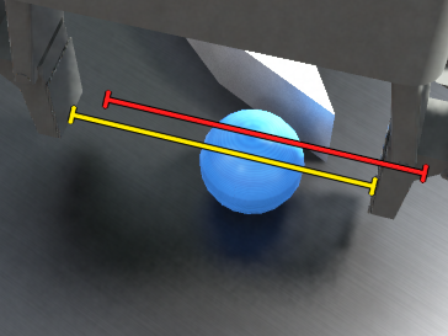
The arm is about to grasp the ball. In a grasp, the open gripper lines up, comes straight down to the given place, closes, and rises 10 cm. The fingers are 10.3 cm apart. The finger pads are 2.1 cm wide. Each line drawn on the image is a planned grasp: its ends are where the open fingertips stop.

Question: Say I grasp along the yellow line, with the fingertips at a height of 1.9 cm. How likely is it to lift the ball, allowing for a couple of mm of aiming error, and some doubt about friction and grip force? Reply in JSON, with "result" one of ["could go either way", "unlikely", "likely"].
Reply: {"result": "likely"}
